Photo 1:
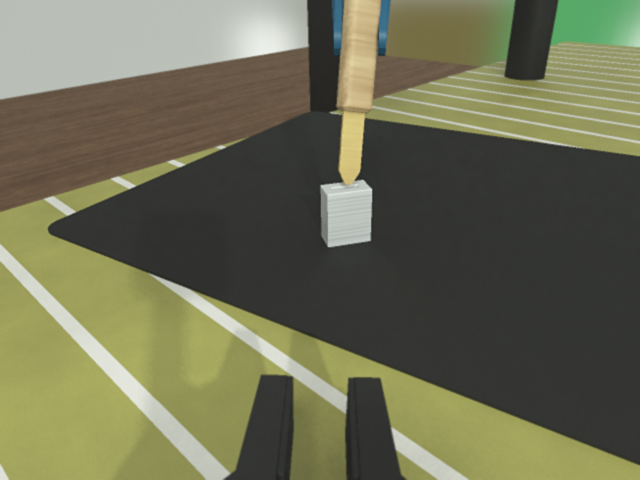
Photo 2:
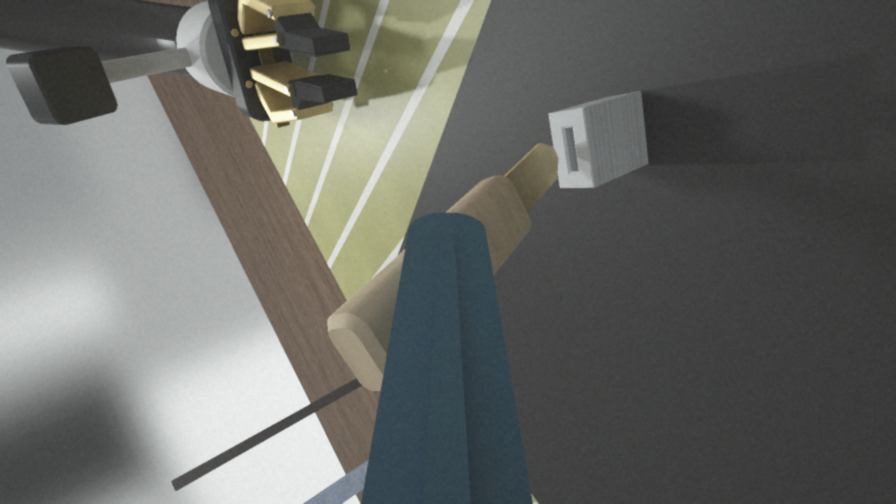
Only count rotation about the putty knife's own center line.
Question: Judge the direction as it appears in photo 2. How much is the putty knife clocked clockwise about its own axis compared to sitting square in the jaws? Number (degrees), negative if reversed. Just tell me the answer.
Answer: -31
